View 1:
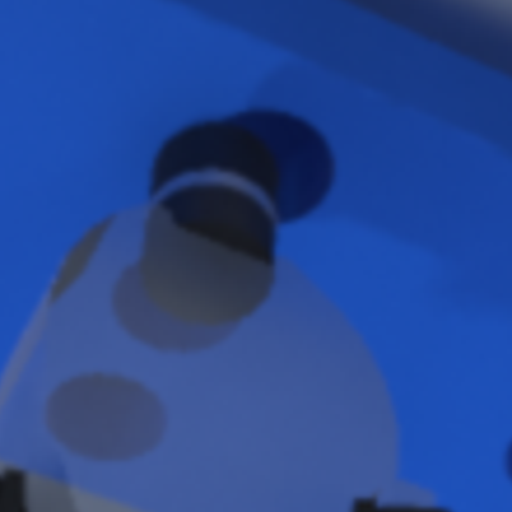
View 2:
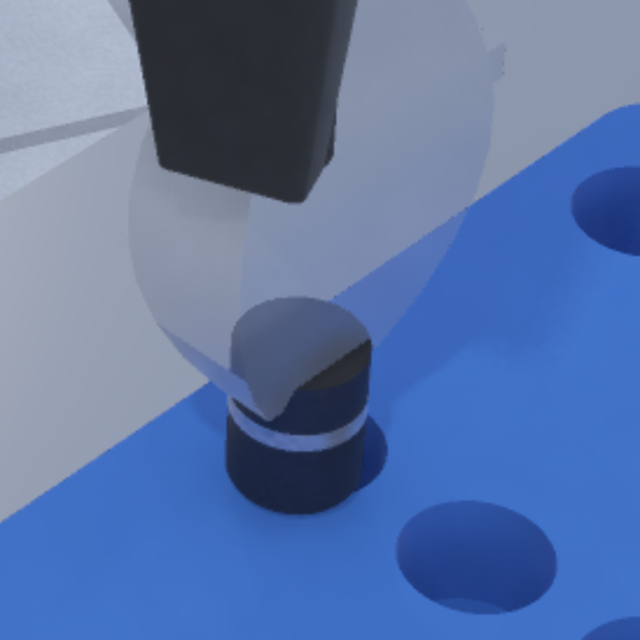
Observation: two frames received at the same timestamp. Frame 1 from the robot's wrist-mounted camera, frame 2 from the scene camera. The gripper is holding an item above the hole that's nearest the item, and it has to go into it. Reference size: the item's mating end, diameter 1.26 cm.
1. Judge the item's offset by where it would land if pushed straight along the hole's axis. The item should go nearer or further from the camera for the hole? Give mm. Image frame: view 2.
Further, 4.5 mm.
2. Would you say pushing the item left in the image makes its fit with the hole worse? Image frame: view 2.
Yes
